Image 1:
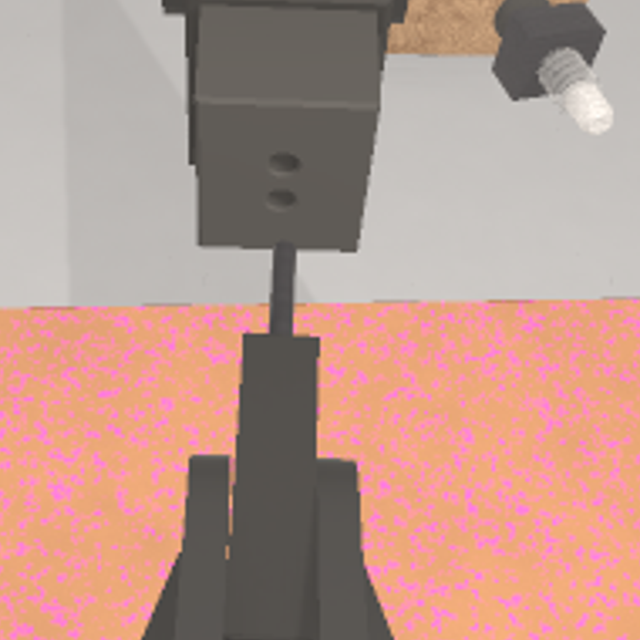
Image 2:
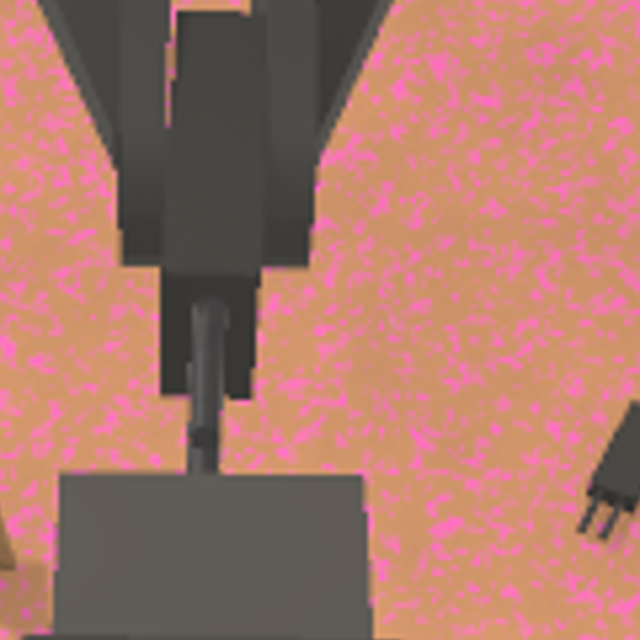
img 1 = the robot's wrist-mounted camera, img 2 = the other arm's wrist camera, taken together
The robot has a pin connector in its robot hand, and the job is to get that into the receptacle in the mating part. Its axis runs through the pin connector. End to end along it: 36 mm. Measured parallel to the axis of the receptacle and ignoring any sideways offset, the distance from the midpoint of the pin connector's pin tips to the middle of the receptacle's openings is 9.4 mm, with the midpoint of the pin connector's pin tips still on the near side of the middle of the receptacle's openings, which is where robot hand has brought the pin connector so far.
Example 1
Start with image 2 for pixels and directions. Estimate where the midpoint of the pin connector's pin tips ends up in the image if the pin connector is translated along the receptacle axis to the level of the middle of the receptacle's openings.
(203, 592)
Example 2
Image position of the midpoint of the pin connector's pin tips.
(203, 467)
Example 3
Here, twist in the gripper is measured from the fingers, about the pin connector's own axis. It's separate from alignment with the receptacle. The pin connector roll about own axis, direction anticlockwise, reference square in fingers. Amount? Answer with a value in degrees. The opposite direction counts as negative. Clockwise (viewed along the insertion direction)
0
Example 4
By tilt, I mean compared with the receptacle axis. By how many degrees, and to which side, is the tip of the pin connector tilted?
2° to the left
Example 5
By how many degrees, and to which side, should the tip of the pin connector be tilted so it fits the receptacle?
2° to the right
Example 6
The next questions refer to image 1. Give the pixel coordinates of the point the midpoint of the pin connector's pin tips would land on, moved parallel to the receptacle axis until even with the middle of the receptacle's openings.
(284, 183)
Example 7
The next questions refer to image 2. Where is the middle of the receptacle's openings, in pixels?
(206, 592)
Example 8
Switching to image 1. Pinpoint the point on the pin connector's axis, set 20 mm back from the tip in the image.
(273, 468)
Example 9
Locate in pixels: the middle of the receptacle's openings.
(282, 183)
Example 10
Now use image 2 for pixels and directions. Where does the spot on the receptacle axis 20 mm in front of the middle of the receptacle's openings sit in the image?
(206, 340)
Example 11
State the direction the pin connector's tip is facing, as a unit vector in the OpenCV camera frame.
[-0.04, 0.85, -0.53]
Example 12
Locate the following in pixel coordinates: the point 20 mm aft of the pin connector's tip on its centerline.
(212, 236)
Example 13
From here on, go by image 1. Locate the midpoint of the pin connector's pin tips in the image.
(283, 265)
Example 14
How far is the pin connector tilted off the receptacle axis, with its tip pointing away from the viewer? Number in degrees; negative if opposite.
0
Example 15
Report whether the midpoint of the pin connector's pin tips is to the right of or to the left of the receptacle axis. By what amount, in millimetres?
0 mm
